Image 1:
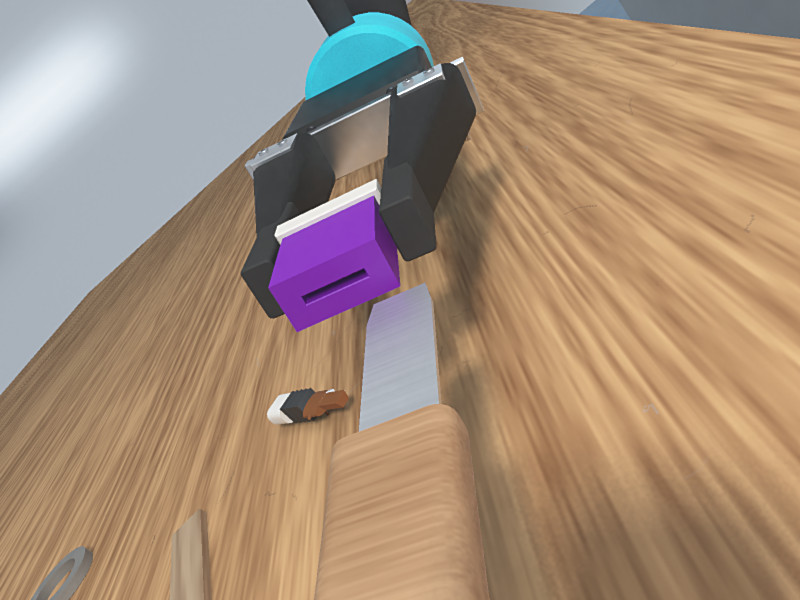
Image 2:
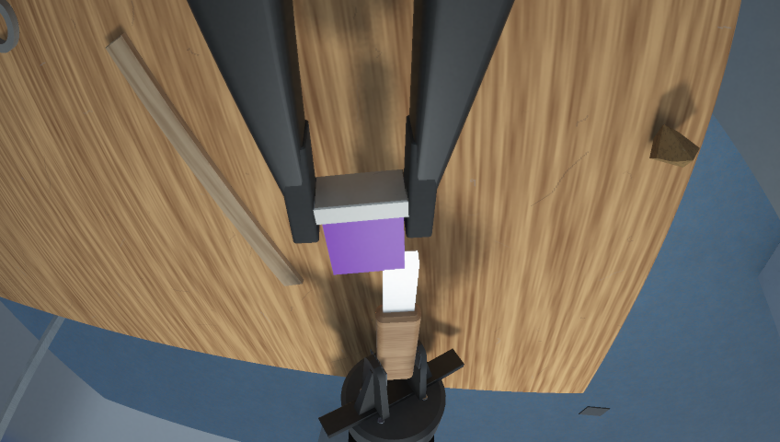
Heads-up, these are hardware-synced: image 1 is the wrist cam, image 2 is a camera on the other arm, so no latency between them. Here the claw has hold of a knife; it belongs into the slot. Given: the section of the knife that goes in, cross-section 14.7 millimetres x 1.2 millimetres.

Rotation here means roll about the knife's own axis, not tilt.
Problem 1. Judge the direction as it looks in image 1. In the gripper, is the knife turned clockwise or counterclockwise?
Counterclockwise

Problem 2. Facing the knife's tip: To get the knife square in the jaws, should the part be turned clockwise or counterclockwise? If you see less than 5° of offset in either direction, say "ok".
Counterclockwise

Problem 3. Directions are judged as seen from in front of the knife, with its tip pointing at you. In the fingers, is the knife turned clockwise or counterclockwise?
Clockwise

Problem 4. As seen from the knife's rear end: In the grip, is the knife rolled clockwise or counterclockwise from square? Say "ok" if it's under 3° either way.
Counterclockwise
